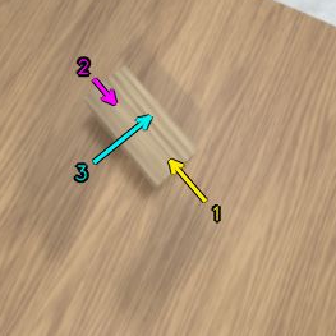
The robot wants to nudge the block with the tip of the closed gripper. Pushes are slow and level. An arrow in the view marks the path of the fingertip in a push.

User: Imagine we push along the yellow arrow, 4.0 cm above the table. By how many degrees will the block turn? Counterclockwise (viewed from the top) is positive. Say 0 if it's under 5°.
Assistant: 0
